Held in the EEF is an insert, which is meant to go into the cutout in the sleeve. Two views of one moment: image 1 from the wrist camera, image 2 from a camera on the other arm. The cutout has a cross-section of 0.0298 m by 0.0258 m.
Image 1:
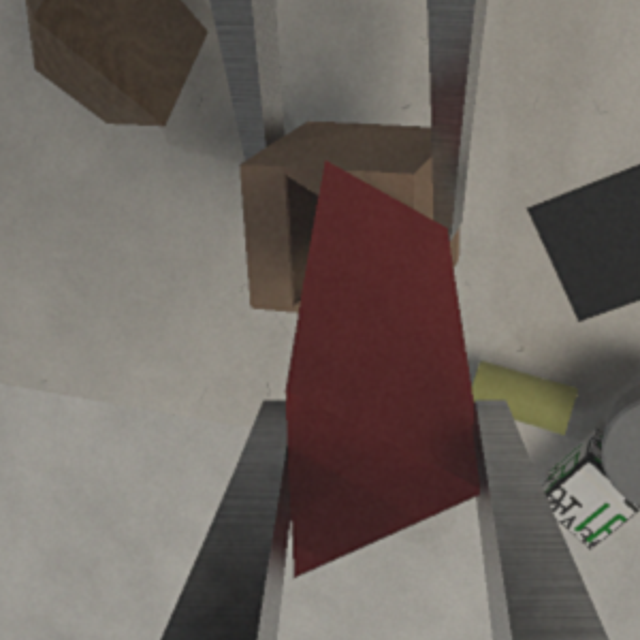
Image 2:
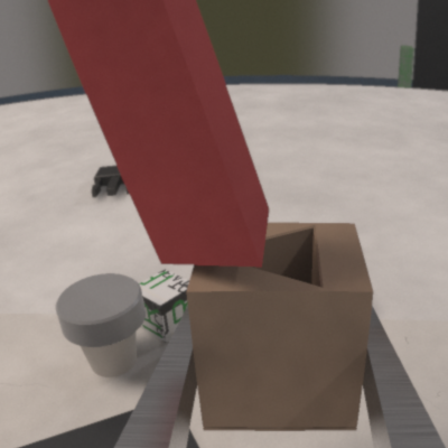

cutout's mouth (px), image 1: (327, 244)
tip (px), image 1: (366, 227)
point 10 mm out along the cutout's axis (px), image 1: (310, 260)
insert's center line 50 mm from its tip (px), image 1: (361, 332)
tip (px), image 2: (229, 244)
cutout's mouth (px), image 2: (279, 252)
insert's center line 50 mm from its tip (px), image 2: (144, 24)
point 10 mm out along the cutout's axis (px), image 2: (279, 213)
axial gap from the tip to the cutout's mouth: 6 mm
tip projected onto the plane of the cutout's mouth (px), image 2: (230, 267)
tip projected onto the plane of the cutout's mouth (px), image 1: (374, 218)
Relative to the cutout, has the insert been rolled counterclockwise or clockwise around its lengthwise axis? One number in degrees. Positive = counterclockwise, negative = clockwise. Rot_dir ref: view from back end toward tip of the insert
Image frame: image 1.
-2
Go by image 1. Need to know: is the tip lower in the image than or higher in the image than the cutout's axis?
higher
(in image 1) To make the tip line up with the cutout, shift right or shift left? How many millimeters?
left, 11 mm
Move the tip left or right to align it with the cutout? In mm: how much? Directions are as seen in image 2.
right, 11 mm
